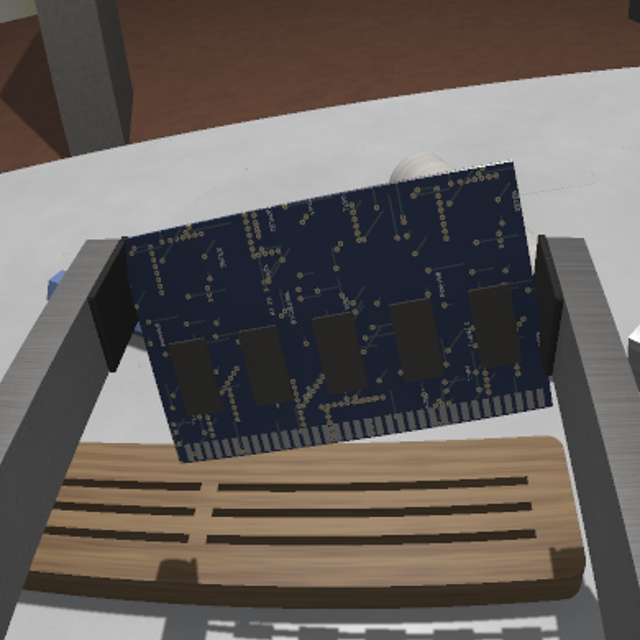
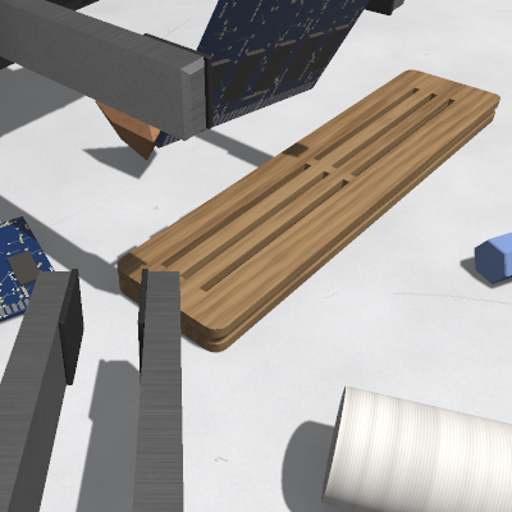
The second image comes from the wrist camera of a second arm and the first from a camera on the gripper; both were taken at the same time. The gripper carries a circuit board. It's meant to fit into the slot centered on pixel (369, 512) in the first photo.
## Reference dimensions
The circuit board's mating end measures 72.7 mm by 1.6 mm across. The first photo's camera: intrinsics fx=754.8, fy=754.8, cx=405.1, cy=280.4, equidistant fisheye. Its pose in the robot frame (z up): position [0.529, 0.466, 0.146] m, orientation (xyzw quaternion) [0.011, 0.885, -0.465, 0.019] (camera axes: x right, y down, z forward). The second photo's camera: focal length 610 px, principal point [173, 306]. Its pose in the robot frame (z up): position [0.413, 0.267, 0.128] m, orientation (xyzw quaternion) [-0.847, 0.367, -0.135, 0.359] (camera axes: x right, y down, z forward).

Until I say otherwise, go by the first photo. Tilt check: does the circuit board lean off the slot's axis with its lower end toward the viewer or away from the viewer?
toward
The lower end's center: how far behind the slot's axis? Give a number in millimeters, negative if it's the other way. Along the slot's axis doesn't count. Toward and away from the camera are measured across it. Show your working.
The first photo: lower end at [359, 438], slot at [369, 512]
The second photo: lower end at [243, 113], slot at [261, 220]
Let g be the gap along the axis, d the offset away from the first photo's camera, and s the offset to the right in the first photo
s ≈ -0.1 mm
In the first photo it looks 14.1 mm out along the axis: 0.62 g + 0.79 d = 14.1
In the second photo it looks 29.9 mm out along the axis: 0.8 g - 0.28 d - 0.53 s = 29.9
Solving: g = 34.2 mm, d = -9.0 mm
Answer: -9.0
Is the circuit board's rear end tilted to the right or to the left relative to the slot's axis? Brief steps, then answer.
Lower end at [359, 438]
30 mm back along its center line: [324, 283]
If it were straight, that would be at [343, 309]
The difference has a component of 17.4 px to the left
At about 5.9 px/mm, that's 17.4 / 5.9 = 2.9 mm
Its rear end leans asin(2.9 / 30) = 6° that way, so its lower end points to the right
Answer: left
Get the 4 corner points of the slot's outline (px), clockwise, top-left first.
[215, 508], [528, 501], [530, 510], [213, 516]
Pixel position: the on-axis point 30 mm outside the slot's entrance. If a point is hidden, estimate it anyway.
[357, 420]
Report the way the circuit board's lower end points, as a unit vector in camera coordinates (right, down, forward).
[0.19, 0.96, 0.19]
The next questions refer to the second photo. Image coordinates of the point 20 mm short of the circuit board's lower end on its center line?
[276, 54]
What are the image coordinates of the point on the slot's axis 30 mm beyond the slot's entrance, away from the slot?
[268, 135]
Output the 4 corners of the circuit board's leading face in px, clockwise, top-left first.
[158, 143], [306, 86], [309, 90], [162, 147]
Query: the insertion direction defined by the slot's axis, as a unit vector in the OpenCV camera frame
[0.03, 0.71, 0.70]
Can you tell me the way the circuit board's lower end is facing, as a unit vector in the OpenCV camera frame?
[-0.35, 0.54, 0.76]
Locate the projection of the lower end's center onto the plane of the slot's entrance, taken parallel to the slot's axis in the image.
[238, 210]
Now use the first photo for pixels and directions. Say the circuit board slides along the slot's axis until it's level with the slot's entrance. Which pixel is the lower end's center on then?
[373, 543]
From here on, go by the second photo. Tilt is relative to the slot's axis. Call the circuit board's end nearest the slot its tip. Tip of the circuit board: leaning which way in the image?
Left
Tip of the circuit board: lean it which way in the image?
Right
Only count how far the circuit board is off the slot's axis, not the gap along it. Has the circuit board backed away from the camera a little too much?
Yes
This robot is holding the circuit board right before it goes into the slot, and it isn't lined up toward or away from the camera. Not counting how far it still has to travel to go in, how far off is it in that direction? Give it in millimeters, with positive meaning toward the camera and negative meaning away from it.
-4.4 mm
